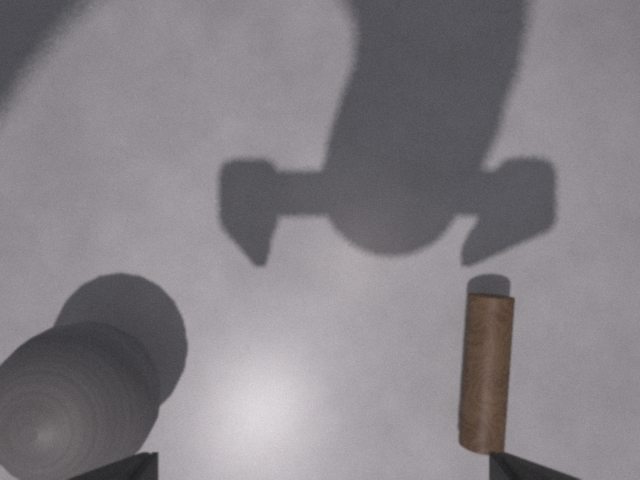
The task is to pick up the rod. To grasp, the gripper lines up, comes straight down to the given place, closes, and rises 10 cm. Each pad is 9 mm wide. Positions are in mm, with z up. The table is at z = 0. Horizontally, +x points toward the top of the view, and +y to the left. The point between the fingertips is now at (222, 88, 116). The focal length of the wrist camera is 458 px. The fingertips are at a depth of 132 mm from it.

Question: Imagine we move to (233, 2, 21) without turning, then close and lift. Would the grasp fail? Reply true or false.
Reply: true

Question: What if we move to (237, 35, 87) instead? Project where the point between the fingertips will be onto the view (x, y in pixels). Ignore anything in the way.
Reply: (475, 384)

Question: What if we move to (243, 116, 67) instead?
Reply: (253, 350)

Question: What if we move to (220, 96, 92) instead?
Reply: (301, 436)
